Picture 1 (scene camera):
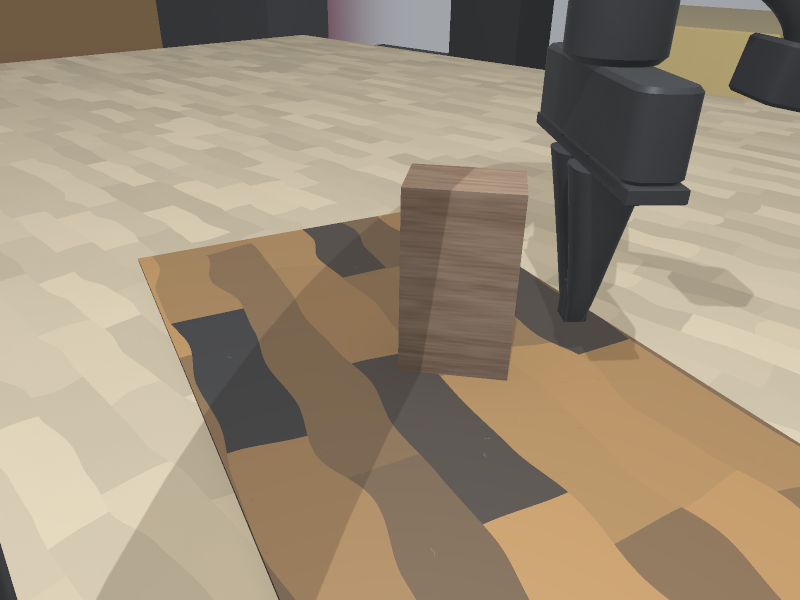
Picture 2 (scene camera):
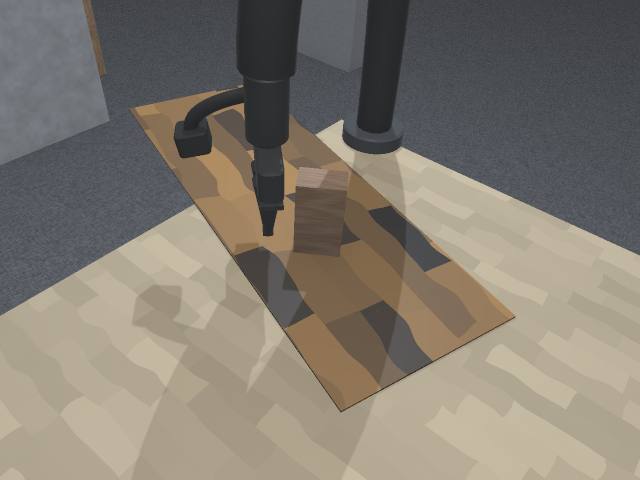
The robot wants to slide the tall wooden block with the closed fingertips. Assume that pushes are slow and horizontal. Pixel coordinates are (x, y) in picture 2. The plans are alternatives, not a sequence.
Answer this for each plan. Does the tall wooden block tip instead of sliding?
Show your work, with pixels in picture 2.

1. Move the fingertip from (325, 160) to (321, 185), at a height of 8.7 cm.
Center of mass: (320, 213)
The push is 8.7 cm up, and the edge of the base is 1.7 cm past the center of mass.
Tipping takes table friction over about 0.2, and most tables have more.
Answer: Yes.

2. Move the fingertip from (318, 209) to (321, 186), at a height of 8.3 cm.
Center of mass: (320, 213)
The push is 8.3 cm up, and the edge of the base is 1.7 cm past the center of mass.
Tipping takes table friction over about 0.2, and most tables have more.
Answer: Yes.
